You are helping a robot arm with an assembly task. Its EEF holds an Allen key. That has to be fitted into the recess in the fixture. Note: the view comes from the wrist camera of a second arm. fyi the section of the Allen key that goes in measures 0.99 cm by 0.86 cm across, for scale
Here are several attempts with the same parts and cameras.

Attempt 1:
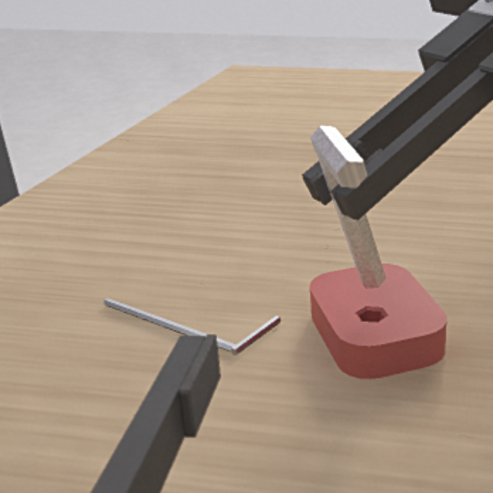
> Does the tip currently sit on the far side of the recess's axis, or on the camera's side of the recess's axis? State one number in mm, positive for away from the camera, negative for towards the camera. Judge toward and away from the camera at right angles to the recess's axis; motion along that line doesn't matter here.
3
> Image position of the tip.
(373, 281)
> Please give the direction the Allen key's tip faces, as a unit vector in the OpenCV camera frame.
[0.22, 0.72, 0.65]
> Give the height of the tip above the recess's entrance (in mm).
12 mm

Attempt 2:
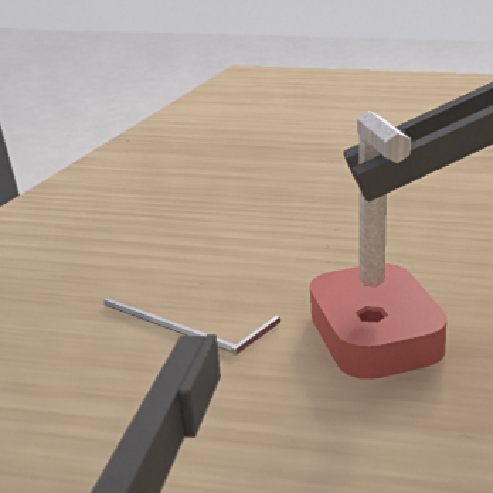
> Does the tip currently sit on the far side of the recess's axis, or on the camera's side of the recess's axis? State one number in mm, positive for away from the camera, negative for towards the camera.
8
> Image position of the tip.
(371, 281)
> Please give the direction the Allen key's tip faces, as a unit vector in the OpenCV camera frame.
[-0.02, 0.87, 0.49]
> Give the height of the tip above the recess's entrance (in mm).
9 mm

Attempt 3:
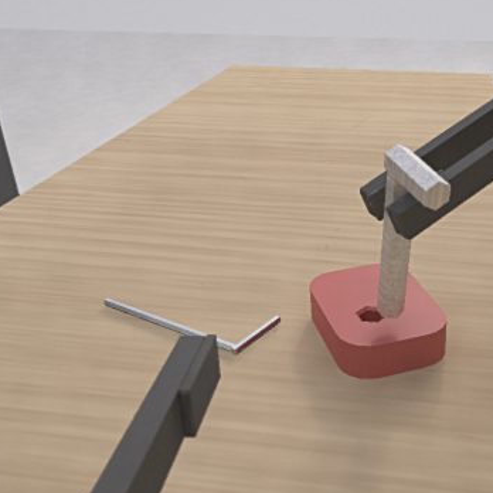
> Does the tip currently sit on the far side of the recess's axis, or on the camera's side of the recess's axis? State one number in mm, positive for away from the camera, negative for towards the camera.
-7
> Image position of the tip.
(390, 311)
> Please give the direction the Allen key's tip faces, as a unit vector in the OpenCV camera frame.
[-0.07, 0.80, 0.59]
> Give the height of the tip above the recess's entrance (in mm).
5 mm

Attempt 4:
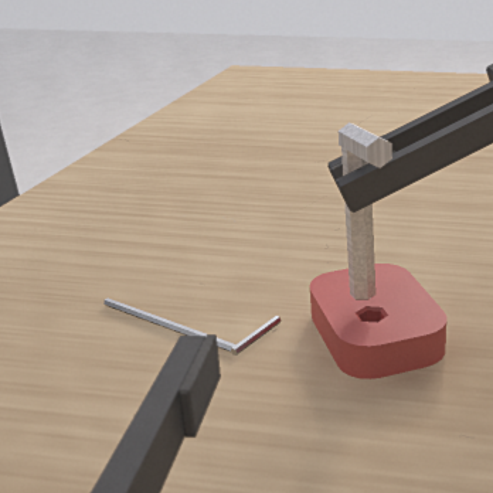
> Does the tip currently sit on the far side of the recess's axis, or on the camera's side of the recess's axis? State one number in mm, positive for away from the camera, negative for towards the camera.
4
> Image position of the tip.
(363, 296)
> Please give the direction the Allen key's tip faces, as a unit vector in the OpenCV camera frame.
[0.03, 0.91, 0.41]
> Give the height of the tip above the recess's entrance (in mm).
6 mm

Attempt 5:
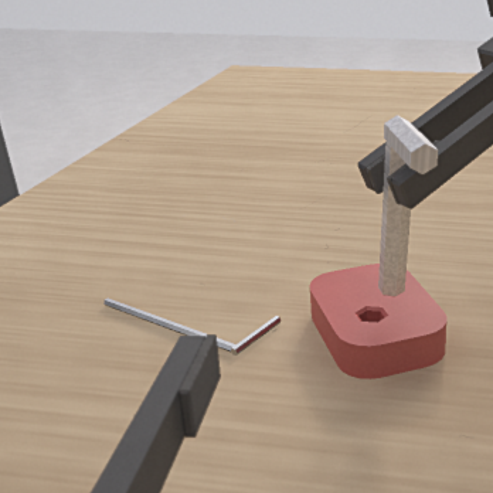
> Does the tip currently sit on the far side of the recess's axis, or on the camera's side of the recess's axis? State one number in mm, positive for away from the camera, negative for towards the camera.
-2
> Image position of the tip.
(391, 290)
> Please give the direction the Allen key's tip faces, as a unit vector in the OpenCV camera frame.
[-0.05, 0.85, 0.52]
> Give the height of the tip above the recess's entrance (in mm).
11 mm

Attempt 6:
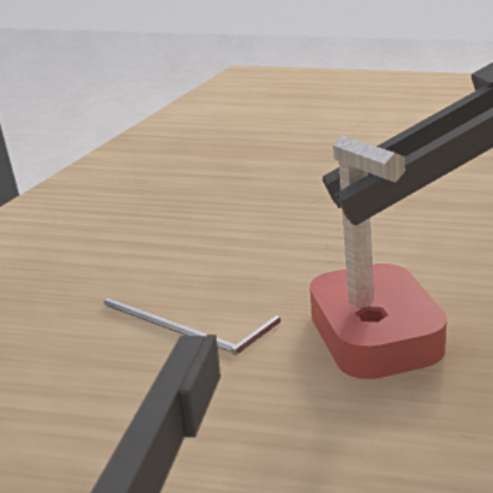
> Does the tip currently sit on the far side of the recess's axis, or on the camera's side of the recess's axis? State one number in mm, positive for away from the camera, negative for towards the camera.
4
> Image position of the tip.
(361, 302)
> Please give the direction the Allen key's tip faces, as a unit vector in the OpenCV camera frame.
[0.03, 0.87, 0.50]
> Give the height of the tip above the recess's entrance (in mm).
3 mm
